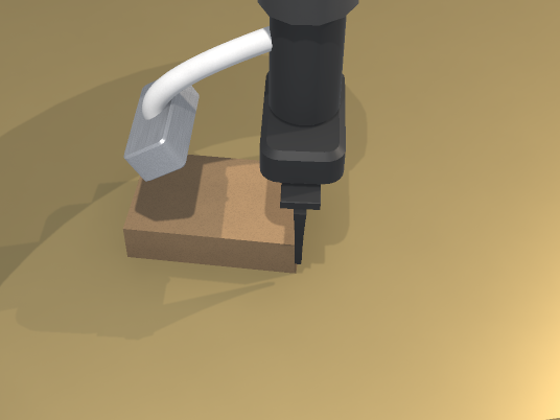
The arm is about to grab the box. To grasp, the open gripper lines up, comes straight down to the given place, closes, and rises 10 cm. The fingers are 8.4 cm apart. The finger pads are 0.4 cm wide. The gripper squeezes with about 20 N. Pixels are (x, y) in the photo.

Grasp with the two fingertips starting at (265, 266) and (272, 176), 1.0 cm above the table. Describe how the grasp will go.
It's held firmly, and lifts cleanly.
